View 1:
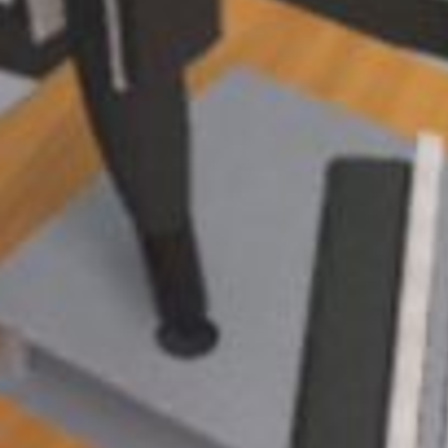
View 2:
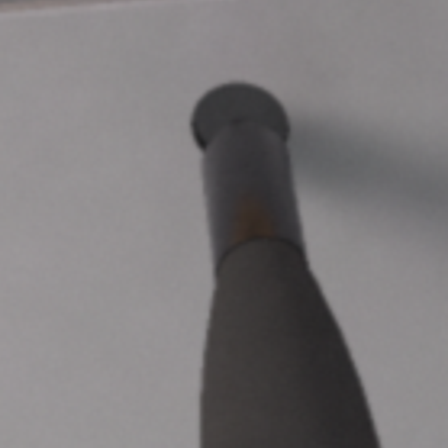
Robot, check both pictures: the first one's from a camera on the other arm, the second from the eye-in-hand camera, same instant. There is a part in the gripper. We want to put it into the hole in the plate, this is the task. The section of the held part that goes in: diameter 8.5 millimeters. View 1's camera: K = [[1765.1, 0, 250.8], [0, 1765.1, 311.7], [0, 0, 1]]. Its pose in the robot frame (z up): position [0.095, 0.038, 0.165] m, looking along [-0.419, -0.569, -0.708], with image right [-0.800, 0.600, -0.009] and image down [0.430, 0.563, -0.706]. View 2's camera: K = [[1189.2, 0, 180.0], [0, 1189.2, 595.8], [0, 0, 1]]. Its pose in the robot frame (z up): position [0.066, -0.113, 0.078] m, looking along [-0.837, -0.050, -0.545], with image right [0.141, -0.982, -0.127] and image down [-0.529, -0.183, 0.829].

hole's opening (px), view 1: (187, 335)
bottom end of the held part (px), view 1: (187, 330)
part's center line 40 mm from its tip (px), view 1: (136, 103)
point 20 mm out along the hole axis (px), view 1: (182, 237)
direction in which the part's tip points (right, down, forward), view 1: [0.15, 0.78, 0.61]
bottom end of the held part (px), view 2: (240, 134)
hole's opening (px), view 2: (239, 127)
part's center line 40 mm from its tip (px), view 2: (287, 442)
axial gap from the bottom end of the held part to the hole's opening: 0.9 mm
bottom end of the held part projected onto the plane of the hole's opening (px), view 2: (241, 128)
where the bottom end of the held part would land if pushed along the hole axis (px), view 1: (187, 334)

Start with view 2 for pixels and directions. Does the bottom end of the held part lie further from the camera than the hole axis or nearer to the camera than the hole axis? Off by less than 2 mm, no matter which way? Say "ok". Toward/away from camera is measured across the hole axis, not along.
ok

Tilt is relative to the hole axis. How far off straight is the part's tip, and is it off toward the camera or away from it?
2°, away from the camera
